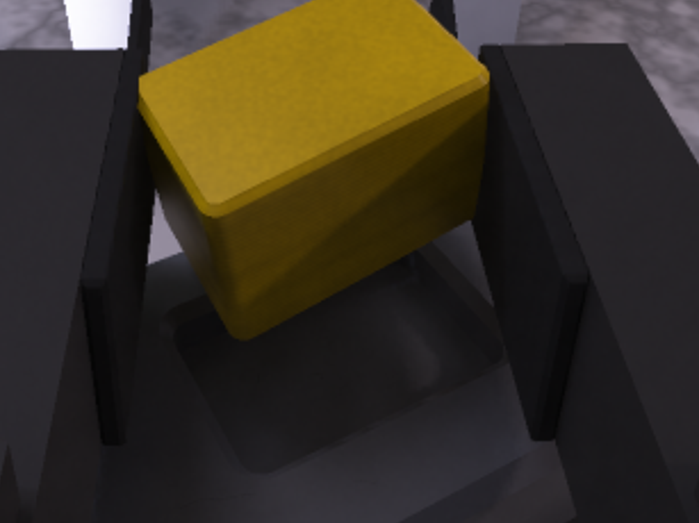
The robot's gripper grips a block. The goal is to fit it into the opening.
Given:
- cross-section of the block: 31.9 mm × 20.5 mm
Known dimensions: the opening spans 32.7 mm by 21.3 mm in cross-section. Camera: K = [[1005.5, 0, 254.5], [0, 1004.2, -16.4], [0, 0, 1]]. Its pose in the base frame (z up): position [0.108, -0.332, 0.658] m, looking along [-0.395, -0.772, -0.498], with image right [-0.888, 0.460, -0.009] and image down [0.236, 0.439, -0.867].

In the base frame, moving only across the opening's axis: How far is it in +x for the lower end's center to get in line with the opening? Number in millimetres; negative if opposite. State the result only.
2.7
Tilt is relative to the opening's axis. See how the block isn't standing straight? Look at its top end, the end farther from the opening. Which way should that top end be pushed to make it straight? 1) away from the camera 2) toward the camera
1
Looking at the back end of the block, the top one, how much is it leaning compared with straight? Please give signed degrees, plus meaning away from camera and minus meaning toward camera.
-11°
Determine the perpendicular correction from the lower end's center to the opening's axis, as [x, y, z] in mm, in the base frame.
[2.7, 8.7, 0.0]
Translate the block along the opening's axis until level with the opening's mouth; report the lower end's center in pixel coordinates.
[318, 273]
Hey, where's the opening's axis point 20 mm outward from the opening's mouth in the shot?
[343, 197]
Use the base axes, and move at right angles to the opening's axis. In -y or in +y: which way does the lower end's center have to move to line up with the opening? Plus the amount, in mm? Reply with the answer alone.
+y, 8.7 mm
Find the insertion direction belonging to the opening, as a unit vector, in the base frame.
[0.00, 0.00, -1.00]
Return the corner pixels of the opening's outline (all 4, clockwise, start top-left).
[165, 320], [404, 225], [514, 346], [251, 472]
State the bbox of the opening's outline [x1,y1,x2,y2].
[165, 225, 514, 472]
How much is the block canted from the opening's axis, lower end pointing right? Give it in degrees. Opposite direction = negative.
5
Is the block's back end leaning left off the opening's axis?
Yes
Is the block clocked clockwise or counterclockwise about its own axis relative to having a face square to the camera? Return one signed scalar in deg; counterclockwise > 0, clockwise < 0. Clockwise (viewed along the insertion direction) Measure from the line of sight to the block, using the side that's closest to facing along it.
25
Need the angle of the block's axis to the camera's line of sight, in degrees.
36°
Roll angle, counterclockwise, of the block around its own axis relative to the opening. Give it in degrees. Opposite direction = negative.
0
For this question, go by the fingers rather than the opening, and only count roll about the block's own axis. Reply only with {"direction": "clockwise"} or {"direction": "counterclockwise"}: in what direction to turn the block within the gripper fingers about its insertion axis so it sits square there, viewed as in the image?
{"direction": "clockwise"}
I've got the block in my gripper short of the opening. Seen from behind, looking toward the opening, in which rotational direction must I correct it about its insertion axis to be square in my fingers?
Clockwise
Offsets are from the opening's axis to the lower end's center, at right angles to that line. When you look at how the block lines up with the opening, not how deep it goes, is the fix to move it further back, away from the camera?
No
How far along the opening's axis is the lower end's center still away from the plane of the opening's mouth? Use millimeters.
9.6 mm
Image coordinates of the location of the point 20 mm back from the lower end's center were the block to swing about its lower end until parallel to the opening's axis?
[325, 69]
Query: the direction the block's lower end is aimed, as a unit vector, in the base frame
[-0.18, -0.12, -0.98]
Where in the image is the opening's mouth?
[337, 333]
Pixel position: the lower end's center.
[320, 213]
